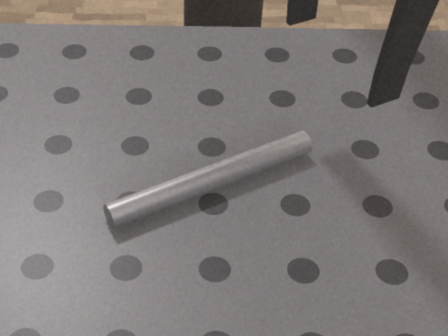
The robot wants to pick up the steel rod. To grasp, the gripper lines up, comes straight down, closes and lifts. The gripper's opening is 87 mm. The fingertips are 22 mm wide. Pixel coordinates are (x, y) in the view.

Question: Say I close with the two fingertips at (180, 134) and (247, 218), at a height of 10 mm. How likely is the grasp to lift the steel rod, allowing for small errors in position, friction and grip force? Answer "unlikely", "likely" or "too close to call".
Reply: too close to call
